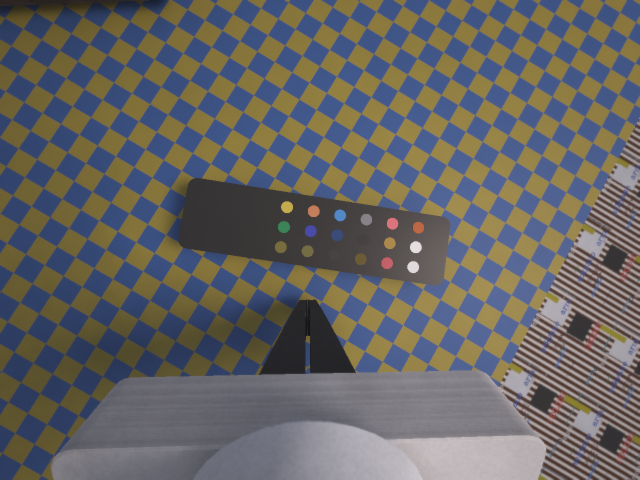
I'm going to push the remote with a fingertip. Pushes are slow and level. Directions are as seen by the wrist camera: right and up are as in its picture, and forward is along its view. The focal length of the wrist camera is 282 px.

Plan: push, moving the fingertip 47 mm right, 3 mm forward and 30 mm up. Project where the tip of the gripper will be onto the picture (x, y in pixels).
(382, 257)

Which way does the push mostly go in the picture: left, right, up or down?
right

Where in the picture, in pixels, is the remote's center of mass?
(316, 233)

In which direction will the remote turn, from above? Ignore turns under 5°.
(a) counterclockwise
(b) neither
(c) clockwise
a

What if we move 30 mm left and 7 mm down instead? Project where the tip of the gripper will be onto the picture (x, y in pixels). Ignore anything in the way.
(259, 317)

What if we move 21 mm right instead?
(341, 306)

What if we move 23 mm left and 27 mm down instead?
(271, 349)
